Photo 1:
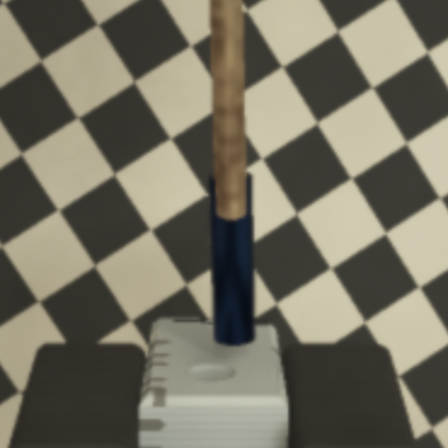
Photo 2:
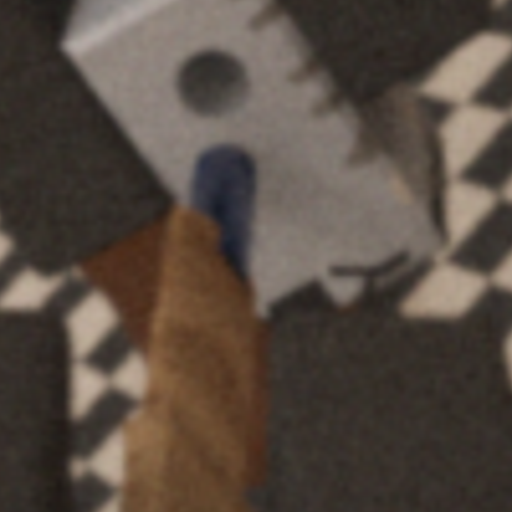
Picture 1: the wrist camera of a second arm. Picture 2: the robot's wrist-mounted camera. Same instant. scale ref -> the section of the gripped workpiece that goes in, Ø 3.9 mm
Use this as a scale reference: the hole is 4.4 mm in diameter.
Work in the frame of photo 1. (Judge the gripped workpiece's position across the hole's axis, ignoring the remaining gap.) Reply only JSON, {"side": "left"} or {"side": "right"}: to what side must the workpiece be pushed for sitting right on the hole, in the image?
{"side": "left"}
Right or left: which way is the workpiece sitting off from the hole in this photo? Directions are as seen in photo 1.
right
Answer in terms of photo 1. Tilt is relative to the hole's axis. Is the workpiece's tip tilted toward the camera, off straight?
No.
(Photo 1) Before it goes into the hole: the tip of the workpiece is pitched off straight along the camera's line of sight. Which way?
Away from the lens
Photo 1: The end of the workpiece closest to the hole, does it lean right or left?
It leans right.
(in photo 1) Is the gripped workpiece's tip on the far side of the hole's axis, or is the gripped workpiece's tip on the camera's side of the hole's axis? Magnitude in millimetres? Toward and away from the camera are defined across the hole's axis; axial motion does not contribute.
Far side, 4.6 mm
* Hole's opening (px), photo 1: (211, 372)
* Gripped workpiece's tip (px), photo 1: (234, 339)
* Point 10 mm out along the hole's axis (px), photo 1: (211, 259)
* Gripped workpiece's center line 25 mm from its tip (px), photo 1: (227, 59)
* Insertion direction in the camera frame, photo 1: [-0.01, 0.98, 0.21]
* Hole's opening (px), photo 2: (212, 84)
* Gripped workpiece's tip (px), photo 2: (225, 173)
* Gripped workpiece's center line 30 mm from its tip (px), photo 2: (195, 421)
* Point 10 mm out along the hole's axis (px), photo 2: (201, 158)
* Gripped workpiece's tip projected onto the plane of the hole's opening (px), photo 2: (227, 161)
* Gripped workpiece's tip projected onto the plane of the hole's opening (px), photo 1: (234, 355)
